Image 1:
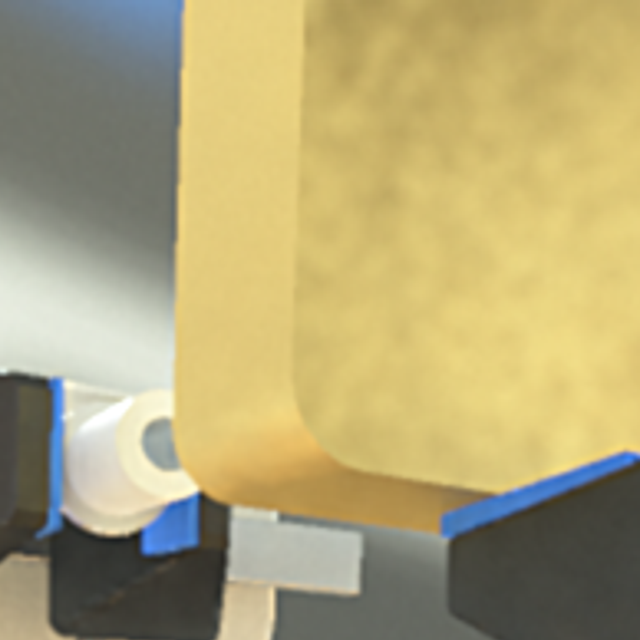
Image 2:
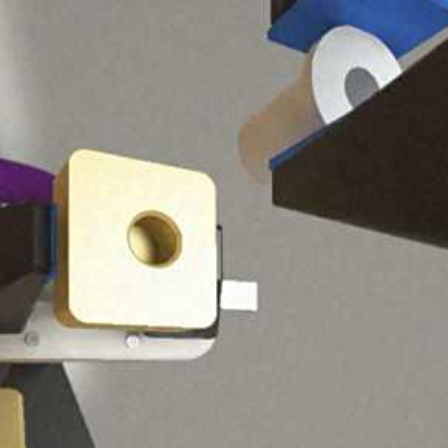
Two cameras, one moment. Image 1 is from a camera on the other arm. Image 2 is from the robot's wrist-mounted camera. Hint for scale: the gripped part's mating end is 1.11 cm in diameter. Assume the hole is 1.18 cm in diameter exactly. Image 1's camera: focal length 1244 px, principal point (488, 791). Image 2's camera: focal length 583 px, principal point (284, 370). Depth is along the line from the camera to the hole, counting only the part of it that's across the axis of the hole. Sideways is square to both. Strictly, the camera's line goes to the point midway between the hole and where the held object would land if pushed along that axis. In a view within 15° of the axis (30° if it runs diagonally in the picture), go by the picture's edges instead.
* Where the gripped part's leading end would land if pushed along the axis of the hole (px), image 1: (481, 310)
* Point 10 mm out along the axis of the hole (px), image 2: (171, 230)
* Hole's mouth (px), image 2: (155, 239)
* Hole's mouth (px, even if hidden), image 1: (483, 232)
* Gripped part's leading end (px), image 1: (167, 444)
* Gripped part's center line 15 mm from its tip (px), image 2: (333, 110)
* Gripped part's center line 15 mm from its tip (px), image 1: (122, 463)
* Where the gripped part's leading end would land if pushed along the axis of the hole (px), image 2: (135, 236)
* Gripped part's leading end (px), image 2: (270, 150)
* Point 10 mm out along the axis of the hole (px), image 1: (405, 272)

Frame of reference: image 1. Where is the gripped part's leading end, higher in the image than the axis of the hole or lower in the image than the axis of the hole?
Lower

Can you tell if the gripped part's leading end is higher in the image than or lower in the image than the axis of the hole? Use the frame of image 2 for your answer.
Higher

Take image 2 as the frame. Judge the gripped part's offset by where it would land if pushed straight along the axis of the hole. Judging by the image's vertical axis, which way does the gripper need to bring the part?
Down
